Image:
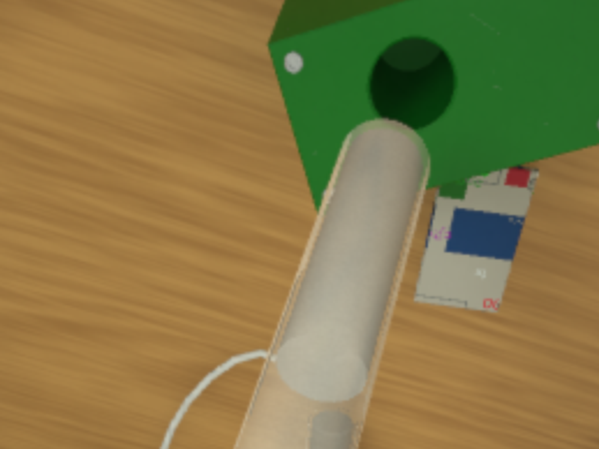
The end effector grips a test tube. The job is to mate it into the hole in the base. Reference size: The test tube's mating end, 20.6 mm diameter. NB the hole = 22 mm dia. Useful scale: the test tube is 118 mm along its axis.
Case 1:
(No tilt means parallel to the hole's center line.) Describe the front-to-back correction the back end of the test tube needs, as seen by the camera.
Leaning toward the camera
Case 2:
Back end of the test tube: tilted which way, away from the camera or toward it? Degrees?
Away from the camera, 13°
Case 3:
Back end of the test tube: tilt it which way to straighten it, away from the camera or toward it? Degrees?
Toward the camera, 13°
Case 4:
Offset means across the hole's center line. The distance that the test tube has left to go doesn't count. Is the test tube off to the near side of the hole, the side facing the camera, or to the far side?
far
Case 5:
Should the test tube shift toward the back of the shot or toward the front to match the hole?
Toward the front
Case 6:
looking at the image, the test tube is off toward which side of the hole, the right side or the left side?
the left side
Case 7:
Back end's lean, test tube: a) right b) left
b
